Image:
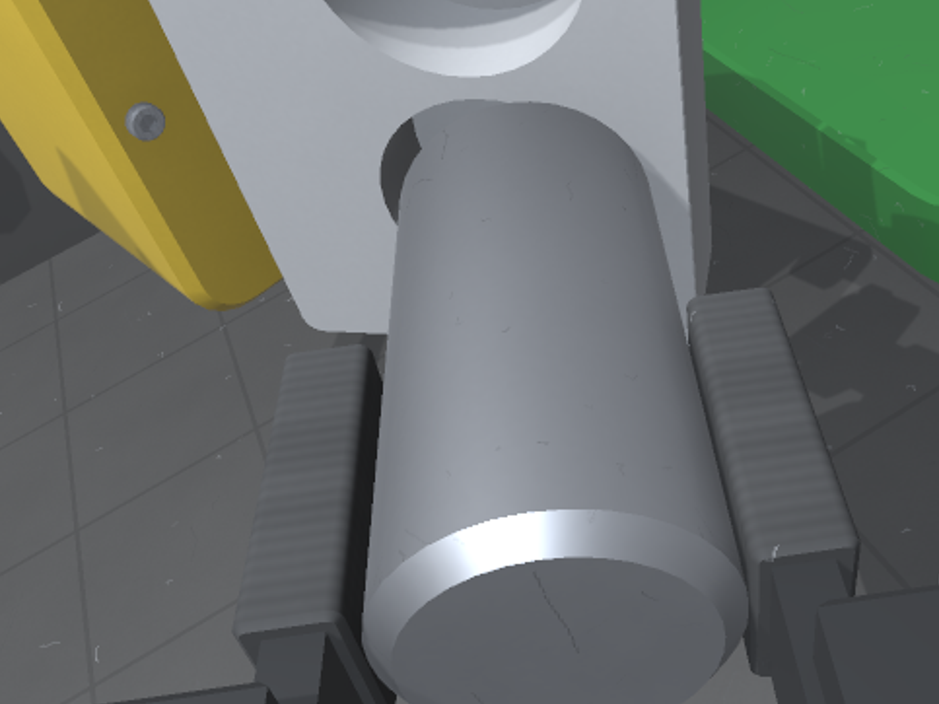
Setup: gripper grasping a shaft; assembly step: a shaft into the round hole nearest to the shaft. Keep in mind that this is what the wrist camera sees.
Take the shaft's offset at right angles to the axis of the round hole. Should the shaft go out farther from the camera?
Yes
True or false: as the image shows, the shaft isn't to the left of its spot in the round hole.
True
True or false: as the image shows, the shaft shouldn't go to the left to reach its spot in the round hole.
False
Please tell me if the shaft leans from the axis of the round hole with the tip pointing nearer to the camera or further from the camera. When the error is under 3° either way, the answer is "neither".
further
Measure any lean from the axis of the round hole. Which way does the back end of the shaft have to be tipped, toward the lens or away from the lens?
Away from the lens
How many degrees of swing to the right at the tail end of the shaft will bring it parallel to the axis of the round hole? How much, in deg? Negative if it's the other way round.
-12
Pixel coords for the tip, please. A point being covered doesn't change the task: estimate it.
(526, 206)
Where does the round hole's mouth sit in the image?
(500, 204)
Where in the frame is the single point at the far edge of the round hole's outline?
(475, 283)
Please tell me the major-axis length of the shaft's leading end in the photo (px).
210
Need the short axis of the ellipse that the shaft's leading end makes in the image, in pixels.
177
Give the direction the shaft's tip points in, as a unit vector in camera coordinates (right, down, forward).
[-0.10, -0.67, 0.73]
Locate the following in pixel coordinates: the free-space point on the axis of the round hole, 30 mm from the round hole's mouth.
(425, 418)
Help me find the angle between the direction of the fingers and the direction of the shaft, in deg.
0
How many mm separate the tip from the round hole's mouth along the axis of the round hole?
3 mm
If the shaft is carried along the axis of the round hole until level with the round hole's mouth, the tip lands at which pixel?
(533, 185)
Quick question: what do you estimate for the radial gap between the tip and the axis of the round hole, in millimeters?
5
